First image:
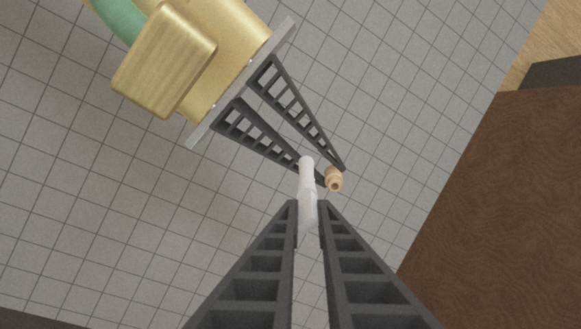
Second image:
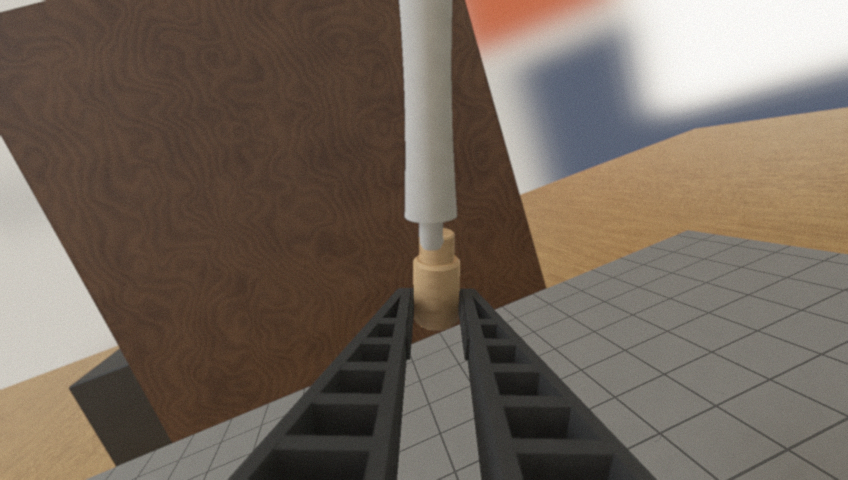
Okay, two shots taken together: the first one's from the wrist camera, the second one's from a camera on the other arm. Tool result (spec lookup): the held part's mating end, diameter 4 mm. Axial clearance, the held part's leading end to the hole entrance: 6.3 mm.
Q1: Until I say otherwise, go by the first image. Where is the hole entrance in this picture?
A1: (334, 186)

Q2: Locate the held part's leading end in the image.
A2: (306, 160)

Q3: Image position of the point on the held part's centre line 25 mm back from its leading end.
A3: (306, 176)

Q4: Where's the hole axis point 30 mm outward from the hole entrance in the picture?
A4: (338, 210)

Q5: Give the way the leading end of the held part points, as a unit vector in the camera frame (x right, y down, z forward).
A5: [0.04, -0.33, 0.94]

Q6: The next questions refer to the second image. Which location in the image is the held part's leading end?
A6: (431, 247)

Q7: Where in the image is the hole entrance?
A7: (437, 232)

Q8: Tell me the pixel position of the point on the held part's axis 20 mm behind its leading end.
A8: (428, 127)

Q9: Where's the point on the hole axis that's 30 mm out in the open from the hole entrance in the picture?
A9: (438, 98)

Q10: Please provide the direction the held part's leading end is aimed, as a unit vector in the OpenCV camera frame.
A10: [0.03, 0.94, 0.33]

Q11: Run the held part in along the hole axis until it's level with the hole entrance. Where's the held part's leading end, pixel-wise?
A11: (431, 280)

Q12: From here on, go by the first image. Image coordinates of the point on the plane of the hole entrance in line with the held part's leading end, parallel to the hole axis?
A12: (306, 156)

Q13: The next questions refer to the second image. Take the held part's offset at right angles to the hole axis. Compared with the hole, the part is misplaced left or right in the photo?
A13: Left

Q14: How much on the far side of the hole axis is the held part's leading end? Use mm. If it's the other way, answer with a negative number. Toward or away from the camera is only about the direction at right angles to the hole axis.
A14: -25.6

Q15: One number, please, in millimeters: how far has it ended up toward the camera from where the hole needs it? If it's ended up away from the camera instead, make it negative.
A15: +25.6 mm

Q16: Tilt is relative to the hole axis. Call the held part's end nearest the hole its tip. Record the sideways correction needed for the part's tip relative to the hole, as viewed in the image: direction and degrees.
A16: Left, 2°

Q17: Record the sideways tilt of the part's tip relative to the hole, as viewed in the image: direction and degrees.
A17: Right, 2°

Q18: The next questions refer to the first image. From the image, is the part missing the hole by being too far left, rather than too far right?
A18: Yes

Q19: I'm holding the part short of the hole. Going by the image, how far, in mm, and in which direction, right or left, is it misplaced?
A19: 15.9 mm, left
